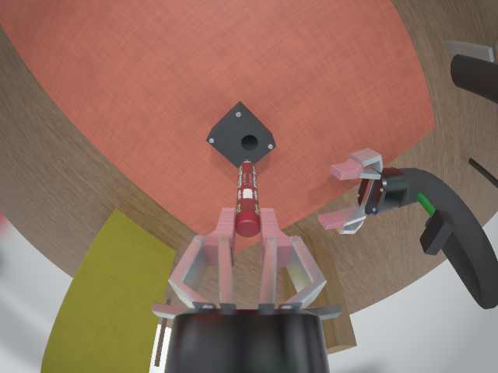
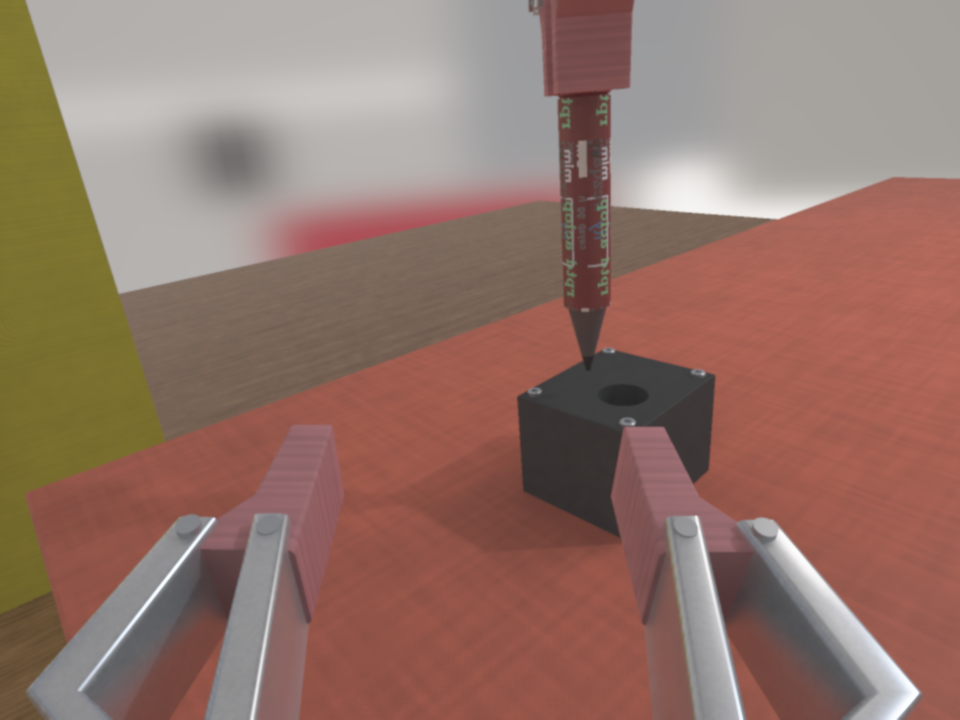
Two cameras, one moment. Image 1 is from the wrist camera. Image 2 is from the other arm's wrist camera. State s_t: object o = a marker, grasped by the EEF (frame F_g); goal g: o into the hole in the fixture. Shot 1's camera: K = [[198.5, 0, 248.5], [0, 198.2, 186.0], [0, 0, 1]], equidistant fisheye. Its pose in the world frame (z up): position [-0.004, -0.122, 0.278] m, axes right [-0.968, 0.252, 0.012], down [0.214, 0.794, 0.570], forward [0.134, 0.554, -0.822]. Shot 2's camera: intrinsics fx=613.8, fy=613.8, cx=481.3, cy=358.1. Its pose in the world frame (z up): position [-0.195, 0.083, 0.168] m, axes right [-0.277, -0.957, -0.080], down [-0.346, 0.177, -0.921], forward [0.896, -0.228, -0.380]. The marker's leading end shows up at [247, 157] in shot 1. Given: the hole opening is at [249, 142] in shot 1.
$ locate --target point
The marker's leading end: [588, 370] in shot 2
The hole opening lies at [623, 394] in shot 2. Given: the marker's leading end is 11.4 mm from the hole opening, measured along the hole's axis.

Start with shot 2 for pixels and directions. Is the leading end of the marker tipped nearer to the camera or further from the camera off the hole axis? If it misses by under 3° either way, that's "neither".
neither
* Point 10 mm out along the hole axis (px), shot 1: [249, 146]
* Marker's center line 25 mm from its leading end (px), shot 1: [247, 167]
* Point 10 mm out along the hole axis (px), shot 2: [623, 373]
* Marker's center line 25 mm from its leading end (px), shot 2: [587, 313]
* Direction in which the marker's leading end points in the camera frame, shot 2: [0.08, 0.92, 0.38]
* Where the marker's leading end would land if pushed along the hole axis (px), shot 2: [588, 394]
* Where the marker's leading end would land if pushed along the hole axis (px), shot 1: [247, 153]
